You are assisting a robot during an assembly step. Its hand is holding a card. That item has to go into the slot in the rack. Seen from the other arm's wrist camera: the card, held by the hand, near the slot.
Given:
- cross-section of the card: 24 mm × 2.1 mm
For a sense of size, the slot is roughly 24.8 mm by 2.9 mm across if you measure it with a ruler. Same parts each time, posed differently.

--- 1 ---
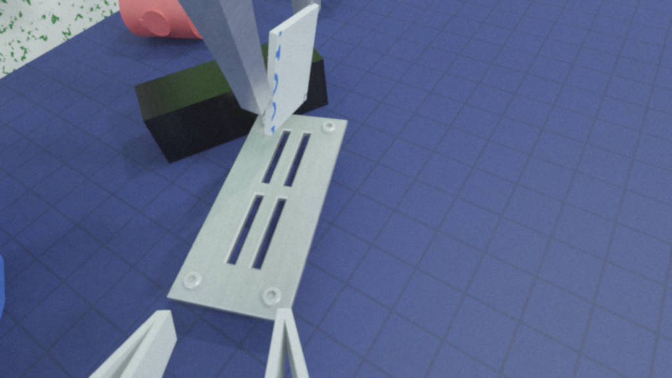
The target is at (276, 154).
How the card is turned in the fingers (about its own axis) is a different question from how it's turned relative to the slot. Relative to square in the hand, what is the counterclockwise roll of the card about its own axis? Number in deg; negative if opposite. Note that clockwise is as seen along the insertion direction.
-3

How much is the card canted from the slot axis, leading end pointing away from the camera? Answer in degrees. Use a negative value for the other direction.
-3

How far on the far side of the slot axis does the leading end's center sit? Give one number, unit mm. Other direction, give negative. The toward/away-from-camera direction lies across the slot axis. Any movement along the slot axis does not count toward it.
+1.8

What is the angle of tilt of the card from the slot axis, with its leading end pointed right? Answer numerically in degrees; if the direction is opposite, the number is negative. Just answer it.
-15
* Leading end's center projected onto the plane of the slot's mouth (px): (293, 146)
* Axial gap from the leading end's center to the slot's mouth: 14.3 mm

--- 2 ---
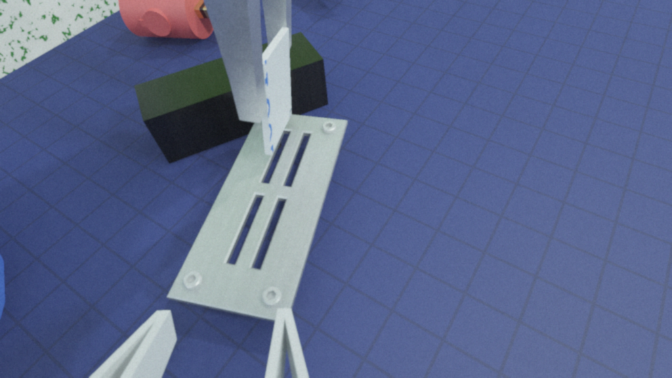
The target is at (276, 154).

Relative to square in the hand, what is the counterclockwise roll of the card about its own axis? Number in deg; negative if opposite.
-2

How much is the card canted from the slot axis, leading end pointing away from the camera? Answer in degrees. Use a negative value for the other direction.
-6

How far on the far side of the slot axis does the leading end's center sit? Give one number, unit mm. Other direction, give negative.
+5.1

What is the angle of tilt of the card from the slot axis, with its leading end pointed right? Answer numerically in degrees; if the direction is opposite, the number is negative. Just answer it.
-9
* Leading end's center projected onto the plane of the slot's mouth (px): (281, 142)
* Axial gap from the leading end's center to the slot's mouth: 4.6 mm

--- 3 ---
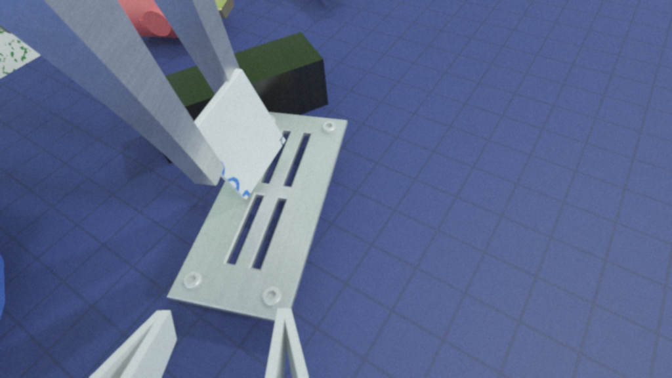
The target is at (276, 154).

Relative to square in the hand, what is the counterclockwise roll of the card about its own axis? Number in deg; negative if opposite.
-17

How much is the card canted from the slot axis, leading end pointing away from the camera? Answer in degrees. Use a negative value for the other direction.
+2

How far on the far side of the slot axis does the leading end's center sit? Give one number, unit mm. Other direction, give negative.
-7.8

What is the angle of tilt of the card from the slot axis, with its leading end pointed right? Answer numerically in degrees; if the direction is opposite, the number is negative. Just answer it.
+13
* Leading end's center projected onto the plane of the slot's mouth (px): (266, 175)
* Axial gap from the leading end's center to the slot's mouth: 3.4 mm

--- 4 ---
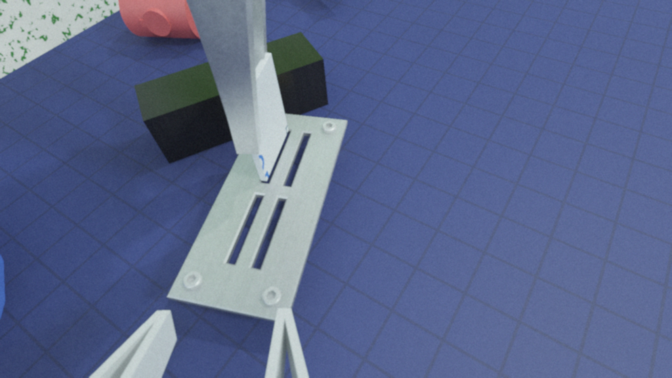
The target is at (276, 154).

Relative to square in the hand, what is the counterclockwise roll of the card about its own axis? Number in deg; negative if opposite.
-14

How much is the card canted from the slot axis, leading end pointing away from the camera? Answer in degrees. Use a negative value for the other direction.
0

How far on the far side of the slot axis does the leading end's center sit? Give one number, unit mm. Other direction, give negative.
+0.2

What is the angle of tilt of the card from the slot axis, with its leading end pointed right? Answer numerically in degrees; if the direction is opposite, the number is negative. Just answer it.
0
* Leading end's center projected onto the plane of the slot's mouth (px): (275, 154)
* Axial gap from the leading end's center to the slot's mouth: 0.2 mm

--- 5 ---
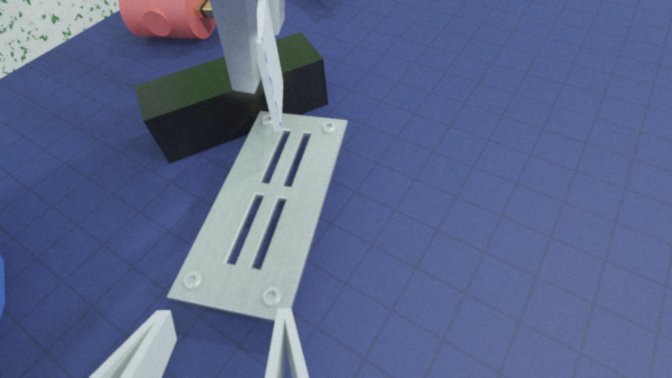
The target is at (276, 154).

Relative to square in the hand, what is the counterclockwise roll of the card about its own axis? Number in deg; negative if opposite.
+12

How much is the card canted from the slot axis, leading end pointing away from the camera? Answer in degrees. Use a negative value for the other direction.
+3

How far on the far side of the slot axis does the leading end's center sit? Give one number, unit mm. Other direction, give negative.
+8.6

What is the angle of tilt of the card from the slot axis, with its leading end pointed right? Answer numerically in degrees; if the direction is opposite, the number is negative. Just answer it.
-1
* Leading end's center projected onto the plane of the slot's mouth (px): (285, 134)
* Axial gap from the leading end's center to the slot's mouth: 13.5 mm

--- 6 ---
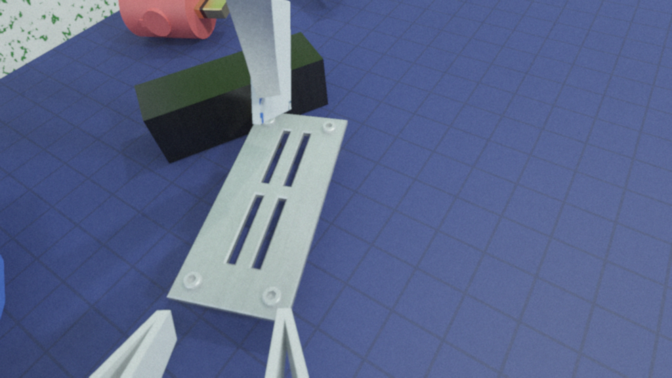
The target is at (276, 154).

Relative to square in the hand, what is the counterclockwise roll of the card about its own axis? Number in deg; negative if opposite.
-30

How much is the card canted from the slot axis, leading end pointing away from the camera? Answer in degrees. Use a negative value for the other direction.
-28

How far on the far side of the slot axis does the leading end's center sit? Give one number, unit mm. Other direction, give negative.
-3.7

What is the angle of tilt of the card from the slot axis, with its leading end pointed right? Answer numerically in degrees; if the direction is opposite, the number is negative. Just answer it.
-13
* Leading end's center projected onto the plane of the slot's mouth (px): (285, 160)
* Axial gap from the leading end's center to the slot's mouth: 20.0 mm
